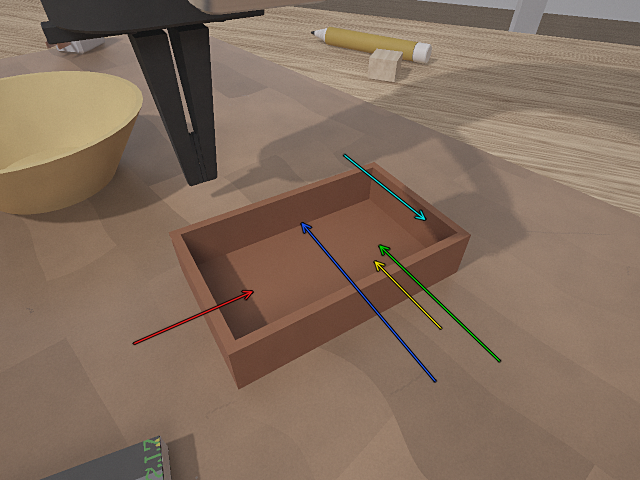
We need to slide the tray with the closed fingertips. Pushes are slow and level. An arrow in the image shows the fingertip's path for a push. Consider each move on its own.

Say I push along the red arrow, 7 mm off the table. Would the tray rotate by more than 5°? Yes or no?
No

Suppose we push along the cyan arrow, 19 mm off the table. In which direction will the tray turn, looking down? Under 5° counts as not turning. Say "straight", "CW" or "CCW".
CW
